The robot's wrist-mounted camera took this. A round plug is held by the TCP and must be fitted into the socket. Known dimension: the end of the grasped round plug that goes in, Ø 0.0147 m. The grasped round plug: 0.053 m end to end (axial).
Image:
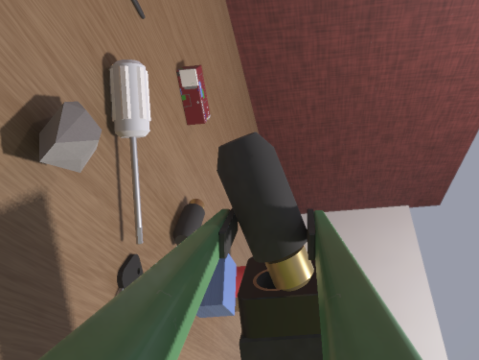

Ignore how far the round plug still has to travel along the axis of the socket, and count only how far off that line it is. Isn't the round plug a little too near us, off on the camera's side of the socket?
Yes
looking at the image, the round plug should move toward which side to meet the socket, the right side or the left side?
the left side
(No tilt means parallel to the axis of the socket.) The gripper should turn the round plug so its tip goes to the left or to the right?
So the tip goes to the left.
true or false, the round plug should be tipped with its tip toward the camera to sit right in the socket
false
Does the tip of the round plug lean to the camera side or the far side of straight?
It leans to the camera side, by 3°.
